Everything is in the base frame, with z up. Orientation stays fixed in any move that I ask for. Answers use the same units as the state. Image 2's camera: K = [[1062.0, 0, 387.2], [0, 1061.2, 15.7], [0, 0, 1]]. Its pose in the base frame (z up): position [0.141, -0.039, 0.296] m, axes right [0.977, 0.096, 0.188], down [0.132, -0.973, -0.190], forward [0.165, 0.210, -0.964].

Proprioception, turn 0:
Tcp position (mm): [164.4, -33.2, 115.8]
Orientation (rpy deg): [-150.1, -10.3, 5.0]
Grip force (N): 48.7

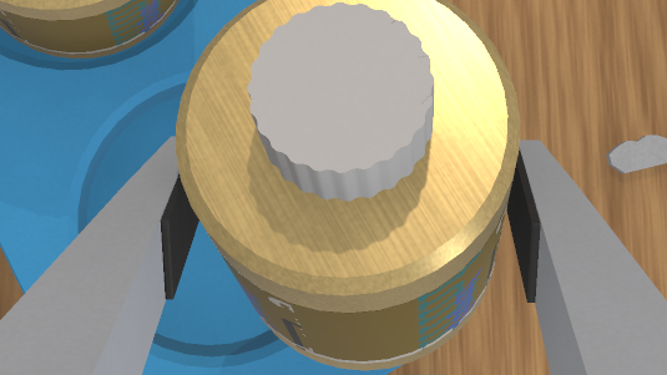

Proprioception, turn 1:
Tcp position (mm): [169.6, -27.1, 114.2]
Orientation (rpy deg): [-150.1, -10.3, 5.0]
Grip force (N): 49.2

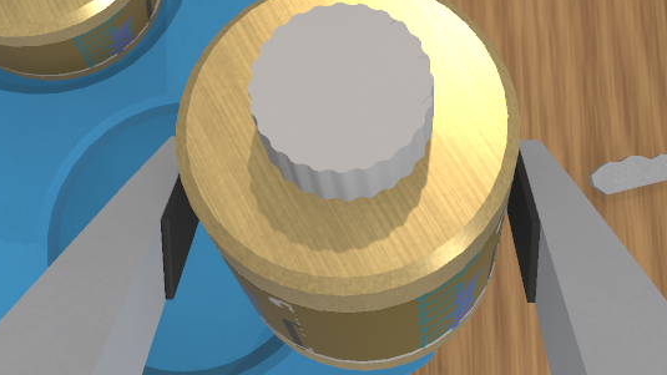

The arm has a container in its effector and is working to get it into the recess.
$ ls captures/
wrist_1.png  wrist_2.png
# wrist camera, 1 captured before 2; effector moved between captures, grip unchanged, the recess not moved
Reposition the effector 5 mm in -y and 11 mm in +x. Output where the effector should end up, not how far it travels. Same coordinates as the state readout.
[180.6, -32.1, 114.2]
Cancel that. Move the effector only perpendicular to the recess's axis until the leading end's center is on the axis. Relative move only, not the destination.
[-34.4, -3.8, 0.0]
